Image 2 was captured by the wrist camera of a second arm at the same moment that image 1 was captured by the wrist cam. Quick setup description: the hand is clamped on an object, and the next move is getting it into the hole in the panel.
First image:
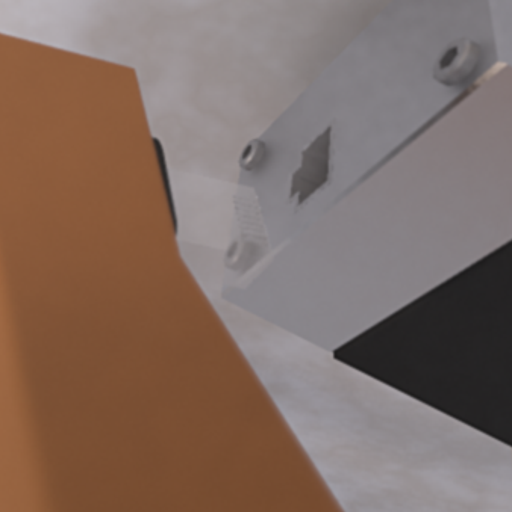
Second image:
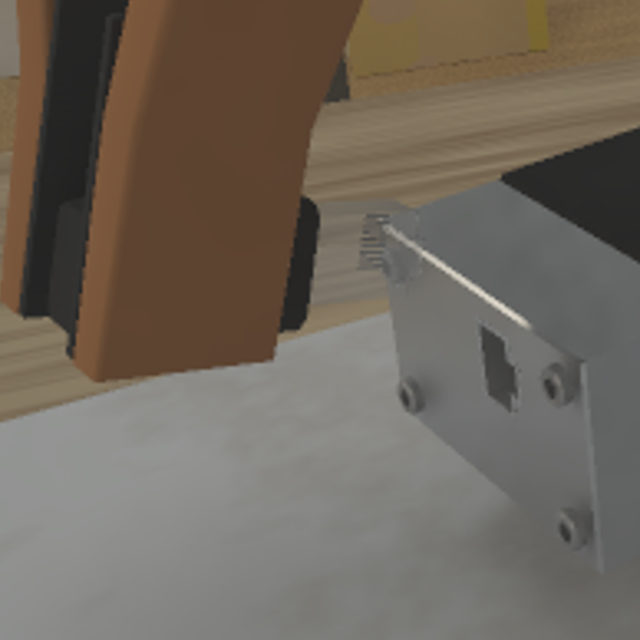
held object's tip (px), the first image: (250, 238)
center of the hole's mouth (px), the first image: (314, 165)
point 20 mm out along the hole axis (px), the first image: (196, 105)
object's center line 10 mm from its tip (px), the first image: (181, 222)
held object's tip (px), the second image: (401, 247)
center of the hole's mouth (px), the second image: (496, 367)
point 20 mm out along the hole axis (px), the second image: (360, 427)
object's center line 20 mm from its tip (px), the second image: (250, 257)
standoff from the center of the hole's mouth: 1.0 cm
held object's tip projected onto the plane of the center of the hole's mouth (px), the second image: (471, 222)
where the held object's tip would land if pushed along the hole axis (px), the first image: (319, 272)
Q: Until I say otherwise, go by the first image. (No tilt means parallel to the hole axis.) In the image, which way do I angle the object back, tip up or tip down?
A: Tip down
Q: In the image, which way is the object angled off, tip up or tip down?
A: Tip up
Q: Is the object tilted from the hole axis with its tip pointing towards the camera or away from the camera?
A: away
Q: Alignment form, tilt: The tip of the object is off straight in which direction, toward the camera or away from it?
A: The tip is off straight by 13° away from the camera.
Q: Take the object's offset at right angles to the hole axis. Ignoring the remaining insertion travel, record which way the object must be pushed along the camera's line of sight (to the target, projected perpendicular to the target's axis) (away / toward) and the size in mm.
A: Away, 18 mm
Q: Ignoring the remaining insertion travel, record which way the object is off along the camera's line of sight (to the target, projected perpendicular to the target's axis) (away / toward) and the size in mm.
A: Toward, 18 mm
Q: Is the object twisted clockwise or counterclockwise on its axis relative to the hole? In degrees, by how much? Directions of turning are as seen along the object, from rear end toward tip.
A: 4° counterclockwise
